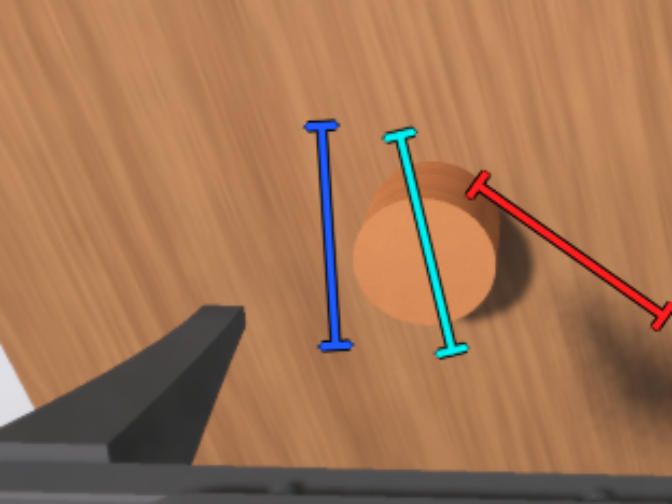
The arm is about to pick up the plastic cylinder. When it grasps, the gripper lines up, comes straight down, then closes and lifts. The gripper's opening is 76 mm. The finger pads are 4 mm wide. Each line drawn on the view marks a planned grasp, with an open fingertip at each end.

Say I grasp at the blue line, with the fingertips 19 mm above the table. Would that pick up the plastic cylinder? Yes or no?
No
